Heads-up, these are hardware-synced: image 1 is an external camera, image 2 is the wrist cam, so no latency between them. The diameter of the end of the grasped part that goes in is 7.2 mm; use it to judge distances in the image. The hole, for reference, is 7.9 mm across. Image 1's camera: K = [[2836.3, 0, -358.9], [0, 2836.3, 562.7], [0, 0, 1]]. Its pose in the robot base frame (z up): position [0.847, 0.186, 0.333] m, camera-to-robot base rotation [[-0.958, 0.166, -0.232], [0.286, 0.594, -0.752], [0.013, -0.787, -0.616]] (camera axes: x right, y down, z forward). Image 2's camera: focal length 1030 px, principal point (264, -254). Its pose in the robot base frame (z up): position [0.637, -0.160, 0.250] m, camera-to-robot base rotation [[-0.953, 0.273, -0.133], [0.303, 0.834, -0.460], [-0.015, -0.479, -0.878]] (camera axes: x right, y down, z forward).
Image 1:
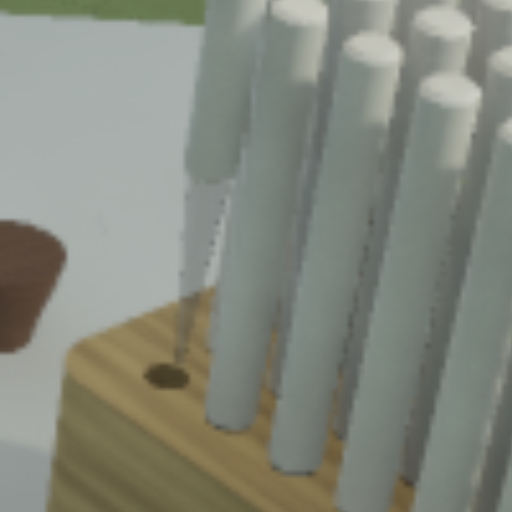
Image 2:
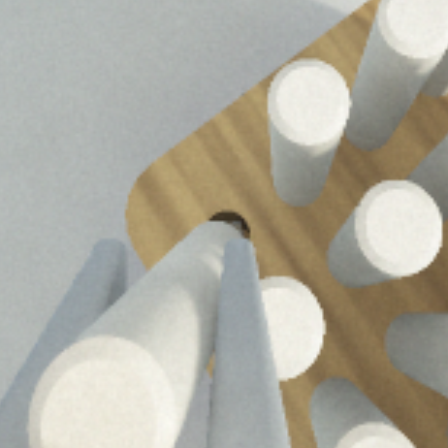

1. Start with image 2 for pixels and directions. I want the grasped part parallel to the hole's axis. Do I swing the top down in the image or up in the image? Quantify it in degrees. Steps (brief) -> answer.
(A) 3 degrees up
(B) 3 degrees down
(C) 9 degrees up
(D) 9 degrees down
Tip at (237, 225)
50 mm back along its center line: (209, 266)
If it were straight, that would be at (222, 196)
The difference has a component of 69.1 px down in the image
At about 9.04 px/mm, that's 69.1 / 9.04 = 7.6 mm
Its top leans asin(7.6 / 50) = 9° that way, so its tip points up in the image
=> C
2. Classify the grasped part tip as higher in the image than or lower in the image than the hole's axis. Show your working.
Tip at (237, 225), hole at (226, 236)
Gap along the axis ≈ 2.0 mm
Pushed straight in, it lands at (238, 226)
Its miss has a component of 10.0 px up in the image
Scale that way ≈ 6.58 px/mm
Offset = 10.0 / 6.58 = 1.5 mm
=> Higher
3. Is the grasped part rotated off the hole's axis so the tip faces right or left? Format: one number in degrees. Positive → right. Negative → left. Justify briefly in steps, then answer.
Tip at (237, 225)
50 mm back along its center line: (209, 266)
If it were straight, that would be at (222, 196)
The difference has a component of 11.7 px left
At about 8.18 px/mm, that's 11.7 / 8.18 = 1.4 mm
Its top leans asin(1.4 / 50) = 2° that way, so its tip points right
=> 2
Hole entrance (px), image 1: (167, 377)
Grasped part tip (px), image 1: (178, 362)
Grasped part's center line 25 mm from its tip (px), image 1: (196, 251)
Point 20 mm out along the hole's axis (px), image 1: (182, 278)
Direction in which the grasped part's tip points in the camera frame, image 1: [0.02, 0.68, 0.73]
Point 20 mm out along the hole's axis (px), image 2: (220, 228)
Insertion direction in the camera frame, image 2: [0.01, 0.48, 0.88]
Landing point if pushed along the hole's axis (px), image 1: (177, 372)
